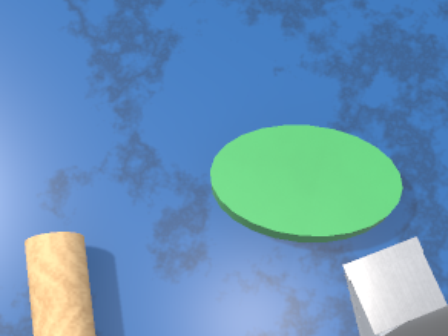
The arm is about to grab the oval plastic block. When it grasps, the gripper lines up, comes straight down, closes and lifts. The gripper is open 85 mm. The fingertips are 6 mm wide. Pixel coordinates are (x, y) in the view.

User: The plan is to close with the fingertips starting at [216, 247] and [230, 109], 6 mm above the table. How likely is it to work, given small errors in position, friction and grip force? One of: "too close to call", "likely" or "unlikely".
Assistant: unlikely
